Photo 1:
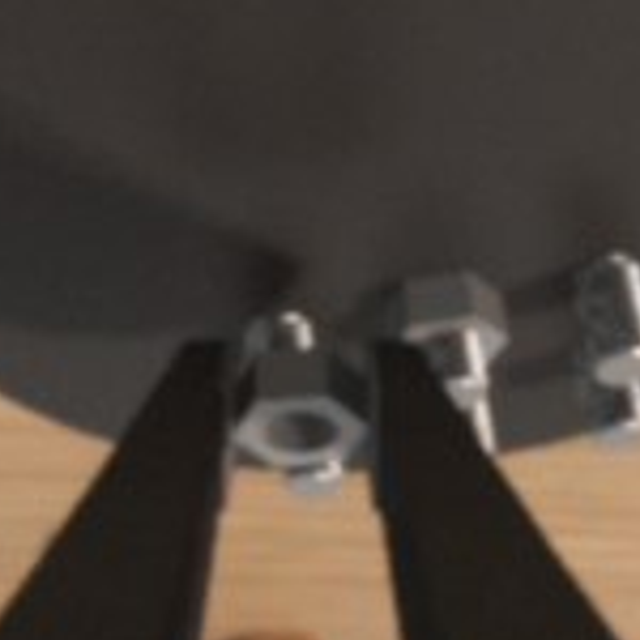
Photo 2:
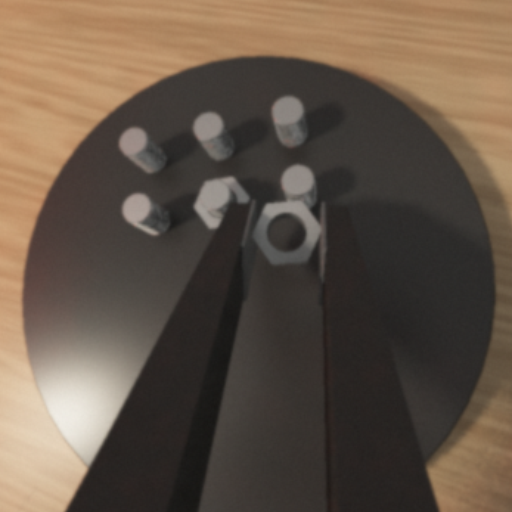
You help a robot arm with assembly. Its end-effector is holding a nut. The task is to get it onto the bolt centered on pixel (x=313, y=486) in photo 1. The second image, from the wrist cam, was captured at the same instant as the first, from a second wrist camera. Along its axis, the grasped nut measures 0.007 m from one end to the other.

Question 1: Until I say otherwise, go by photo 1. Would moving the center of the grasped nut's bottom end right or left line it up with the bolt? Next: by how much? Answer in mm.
Right, 0.3 mm

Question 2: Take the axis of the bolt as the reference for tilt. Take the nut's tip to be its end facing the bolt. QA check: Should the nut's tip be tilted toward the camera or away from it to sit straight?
The tip should be tilted 5.1° toward the camera.

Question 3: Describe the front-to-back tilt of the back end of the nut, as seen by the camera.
Leaning toward the camera

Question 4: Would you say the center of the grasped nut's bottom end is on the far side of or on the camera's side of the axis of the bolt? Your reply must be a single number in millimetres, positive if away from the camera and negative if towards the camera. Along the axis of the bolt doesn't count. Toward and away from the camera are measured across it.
-32.2

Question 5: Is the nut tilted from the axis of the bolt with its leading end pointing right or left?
Right

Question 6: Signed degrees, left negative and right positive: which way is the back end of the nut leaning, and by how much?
-4.4°

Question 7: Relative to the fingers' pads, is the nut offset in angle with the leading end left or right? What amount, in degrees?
0.0 deg
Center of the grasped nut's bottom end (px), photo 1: (300, 380)
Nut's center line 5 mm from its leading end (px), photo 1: (300, 418)
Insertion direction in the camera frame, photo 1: [-0.08, -0.87, 0.48]
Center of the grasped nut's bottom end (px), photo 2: (287, 236)
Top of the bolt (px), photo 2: (287, 110)
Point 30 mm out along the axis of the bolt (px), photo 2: (269, 28)
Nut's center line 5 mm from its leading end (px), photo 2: (286, 233)
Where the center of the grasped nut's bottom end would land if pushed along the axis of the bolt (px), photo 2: (288, 238)
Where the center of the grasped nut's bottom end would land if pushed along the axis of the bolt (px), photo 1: (298, 362)
